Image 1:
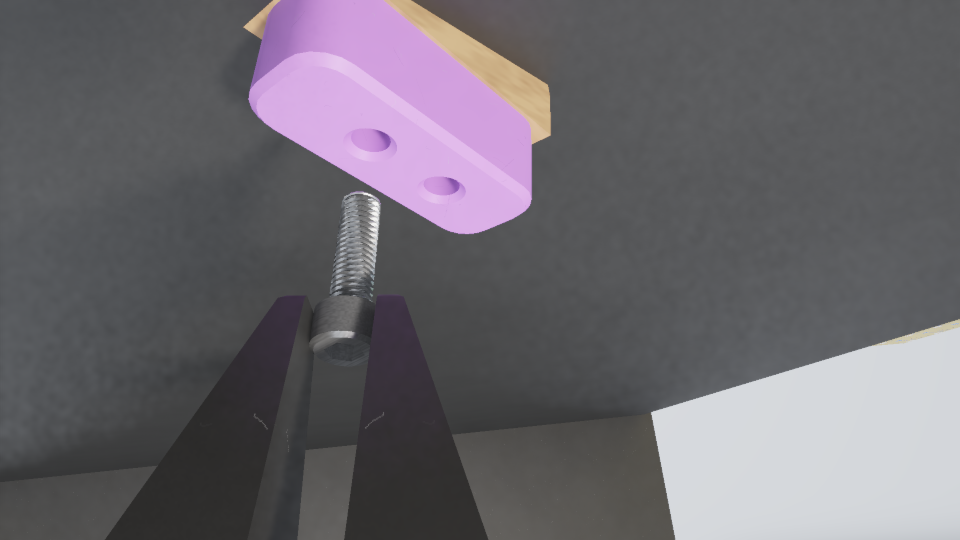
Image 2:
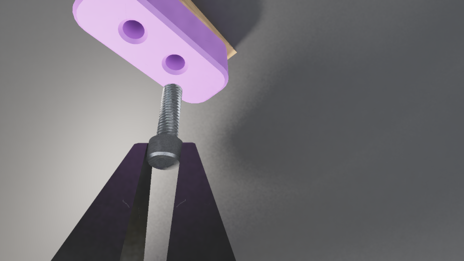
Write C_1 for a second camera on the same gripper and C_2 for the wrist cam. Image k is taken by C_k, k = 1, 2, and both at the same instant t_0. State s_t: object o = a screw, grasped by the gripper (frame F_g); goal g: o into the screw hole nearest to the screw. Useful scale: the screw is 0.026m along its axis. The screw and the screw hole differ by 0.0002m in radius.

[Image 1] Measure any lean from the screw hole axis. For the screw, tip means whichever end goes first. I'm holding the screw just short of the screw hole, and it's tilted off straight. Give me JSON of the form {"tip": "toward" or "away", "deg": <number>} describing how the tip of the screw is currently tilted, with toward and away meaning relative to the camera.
{"tip": "away", "deg": 7.6}
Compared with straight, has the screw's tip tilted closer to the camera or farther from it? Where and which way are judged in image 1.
Farther from the camera.
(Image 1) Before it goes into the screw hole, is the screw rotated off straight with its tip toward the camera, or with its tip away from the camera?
It's rotated with its tip away from the camera.
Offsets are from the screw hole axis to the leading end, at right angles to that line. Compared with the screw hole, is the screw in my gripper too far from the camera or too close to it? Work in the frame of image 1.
It's too close to the camera.
